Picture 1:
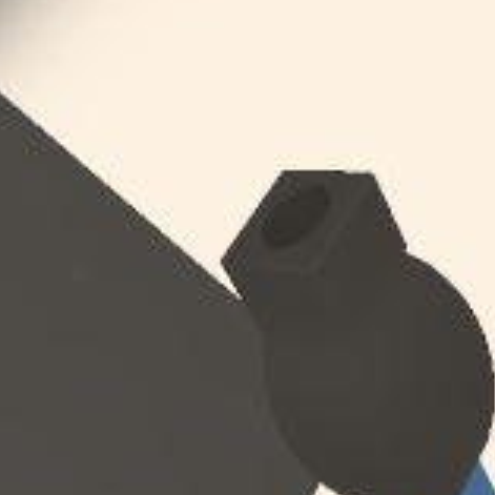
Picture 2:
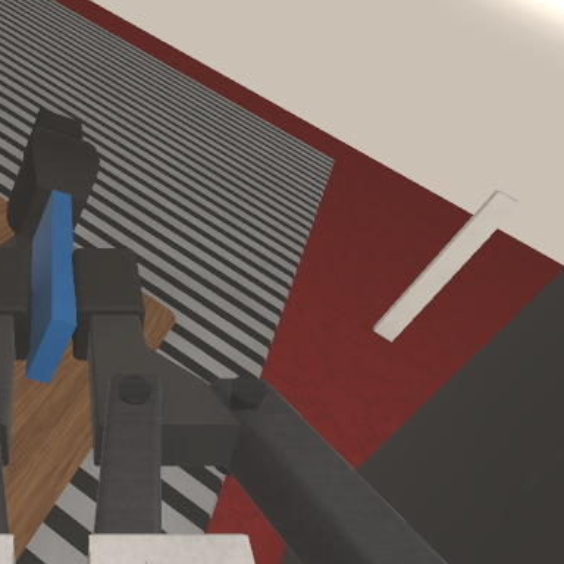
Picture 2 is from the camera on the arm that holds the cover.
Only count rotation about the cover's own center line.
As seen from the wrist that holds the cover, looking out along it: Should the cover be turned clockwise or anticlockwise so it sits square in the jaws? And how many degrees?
anticlockwise, 19°
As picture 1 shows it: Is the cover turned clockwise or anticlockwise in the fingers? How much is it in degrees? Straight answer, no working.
anticlockwise, 19°
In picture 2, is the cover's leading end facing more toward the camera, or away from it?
away
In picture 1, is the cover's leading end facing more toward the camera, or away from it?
toward
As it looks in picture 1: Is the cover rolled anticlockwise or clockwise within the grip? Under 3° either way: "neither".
anticlockwise
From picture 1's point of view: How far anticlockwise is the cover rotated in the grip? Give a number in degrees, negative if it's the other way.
19
